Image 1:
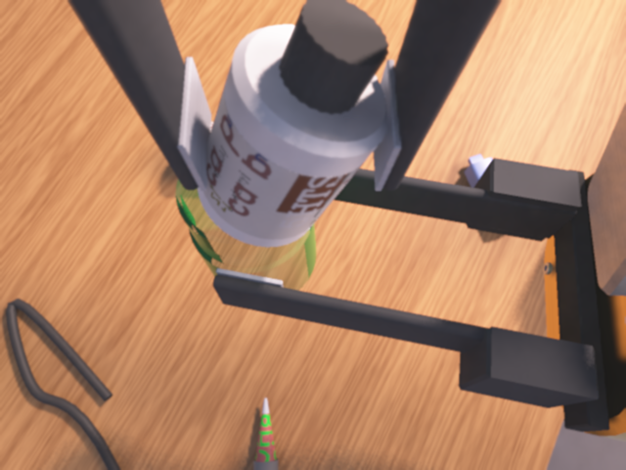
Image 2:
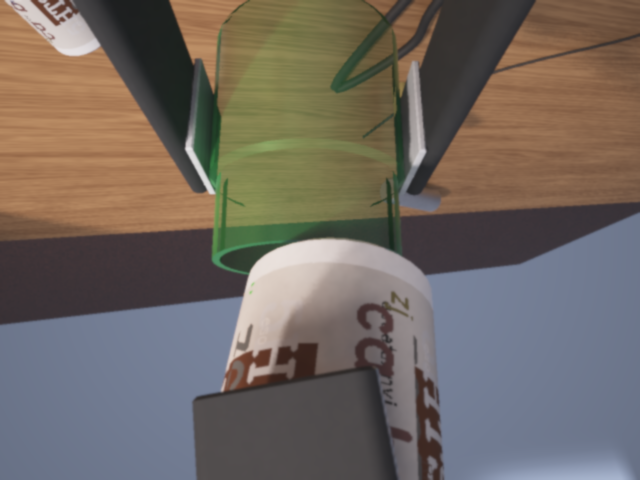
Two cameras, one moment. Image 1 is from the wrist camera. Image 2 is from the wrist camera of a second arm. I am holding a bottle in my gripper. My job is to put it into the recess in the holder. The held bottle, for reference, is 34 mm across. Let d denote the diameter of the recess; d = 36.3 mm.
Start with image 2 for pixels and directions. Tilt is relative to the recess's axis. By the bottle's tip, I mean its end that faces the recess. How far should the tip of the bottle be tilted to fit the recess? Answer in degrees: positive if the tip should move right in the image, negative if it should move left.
-6.0°
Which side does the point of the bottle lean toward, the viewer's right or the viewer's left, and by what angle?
The viewer's right, 6.0°
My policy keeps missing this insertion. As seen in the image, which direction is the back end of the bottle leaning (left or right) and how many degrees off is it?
Left, 6.0 degrees
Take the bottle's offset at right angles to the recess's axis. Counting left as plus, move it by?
6.2 mm
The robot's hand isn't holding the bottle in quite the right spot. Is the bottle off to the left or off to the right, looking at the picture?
It's off to the right.
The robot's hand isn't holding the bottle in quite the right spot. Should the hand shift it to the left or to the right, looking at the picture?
It should shift it to the left.
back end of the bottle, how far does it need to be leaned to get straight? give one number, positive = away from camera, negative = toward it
+24.0°
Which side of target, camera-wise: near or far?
Near.
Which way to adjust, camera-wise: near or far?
Far.
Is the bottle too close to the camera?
Yes.
